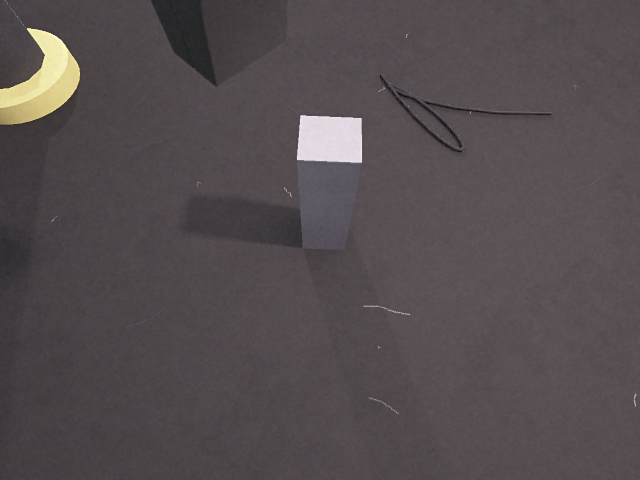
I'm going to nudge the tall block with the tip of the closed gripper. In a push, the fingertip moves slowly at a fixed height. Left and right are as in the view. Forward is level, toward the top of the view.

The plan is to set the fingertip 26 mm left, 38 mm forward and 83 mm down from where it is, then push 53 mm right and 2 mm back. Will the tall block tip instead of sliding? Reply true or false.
true
